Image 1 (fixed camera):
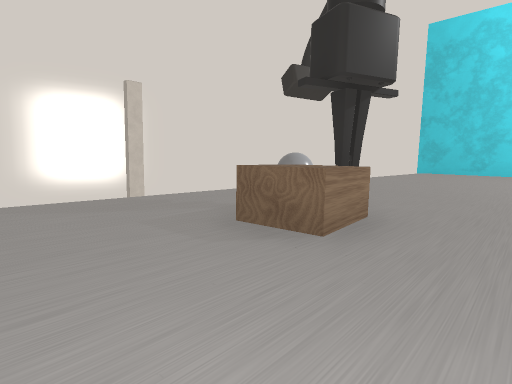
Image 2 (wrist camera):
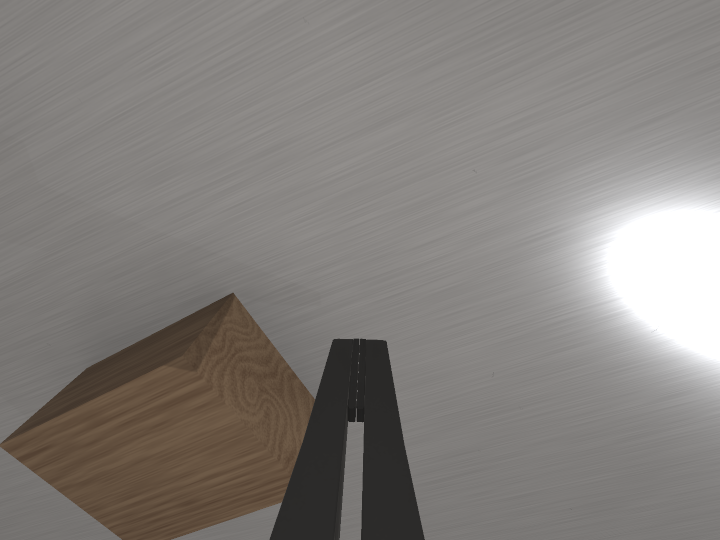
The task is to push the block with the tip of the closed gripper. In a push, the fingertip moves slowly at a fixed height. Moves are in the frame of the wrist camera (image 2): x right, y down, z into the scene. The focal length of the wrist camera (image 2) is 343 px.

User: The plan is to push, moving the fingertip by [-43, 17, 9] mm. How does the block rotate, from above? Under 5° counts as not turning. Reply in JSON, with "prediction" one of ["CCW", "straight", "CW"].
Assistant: {"prediction": "straight"}

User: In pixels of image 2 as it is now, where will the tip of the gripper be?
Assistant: [241, 387]

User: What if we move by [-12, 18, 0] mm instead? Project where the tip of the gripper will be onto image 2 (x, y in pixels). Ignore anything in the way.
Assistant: [323, 398]

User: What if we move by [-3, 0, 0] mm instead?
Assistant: [349, 344]
